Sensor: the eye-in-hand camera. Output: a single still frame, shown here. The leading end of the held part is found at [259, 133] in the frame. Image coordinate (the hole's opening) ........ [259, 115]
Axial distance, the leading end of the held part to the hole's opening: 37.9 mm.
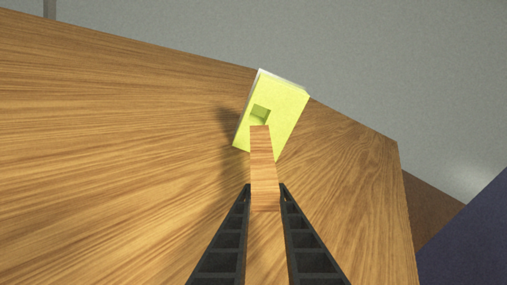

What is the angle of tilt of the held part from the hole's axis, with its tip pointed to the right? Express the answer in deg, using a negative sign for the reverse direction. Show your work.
Tip at [259, 133]
50 mm back along its center line: [262, 164]
If it were straight, that would be at [258, 156]
The difference has a component of 4.4 px to the right
At about 1.24 px/mm, that's 4.4 / 1.24 = 3.5 mm
Its tail end leans asin(3.5 / 50) = 4° that way, so its tip points to the left
Answer: -4
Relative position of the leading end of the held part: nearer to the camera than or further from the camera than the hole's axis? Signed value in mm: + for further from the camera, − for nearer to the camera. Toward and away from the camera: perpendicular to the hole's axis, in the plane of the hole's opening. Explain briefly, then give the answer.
Tip at [259, 133], hole at [259, 115]
Gap along the axis ≈ 37.9 mm
Pushed straight in, it lands at [259, 121]
Its miss has a component of 6.1 px further from the camera
Scale that way ≈ 0.83 px/mm
Offset = 6.1 / 0.83 = 7.3 mm
Answer: 7.3
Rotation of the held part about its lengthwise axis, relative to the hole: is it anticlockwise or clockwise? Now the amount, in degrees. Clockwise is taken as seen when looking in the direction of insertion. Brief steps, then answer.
Across its tip, its midline runs from [250, 133] to [268, 132]
Matched to the hole, that would run from [250, 130] to [267, 136]
So it's rolled about 24° anticlockwise
Answer: Anticlockwise, 24 degrees
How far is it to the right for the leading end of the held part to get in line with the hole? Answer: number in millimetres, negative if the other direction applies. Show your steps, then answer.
Tip at [259, 133], hole at [259, 115]
Gap along the axis ≈ 37.9 mm
Pushed straight in, it lands at [259, 121]
Its miss has a component of 0.9 px to the right
Scale that way ≈ 0.86 px/mm
Offset = 0.9 / 0.86 = 1.0 mm
Answer: -1.0
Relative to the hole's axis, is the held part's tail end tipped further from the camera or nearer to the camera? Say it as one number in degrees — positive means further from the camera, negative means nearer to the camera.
9
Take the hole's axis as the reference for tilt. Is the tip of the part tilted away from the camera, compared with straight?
No
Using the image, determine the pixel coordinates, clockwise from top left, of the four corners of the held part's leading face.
[249, 125], [268, 124], [268, 140], [250, 141]
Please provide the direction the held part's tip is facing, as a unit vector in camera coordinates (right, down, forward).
[-0.03, -0.55, 0.83]
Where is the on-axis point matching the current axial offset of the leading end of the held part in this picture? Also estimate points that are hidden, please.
[258, 126]
